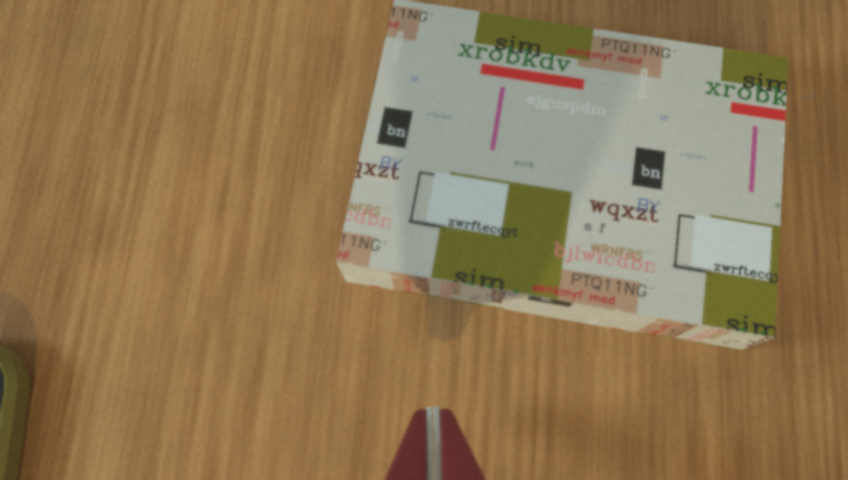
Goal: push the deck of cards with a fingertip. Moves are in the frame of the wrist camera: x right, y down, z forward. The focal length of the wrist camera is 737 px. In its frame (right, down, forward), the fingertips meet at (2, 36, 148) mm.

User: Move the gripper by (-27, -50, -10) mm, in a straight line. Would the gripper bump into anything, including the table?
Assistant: No.

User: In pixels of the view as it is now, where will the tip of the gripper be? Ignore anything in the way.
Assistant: (289, 164)

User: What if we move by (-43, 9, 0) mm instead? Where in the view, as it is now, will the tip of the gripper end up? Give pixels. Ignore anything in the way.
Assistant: (220, 466)

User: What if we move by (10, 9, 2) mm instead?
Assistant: (480, 461)
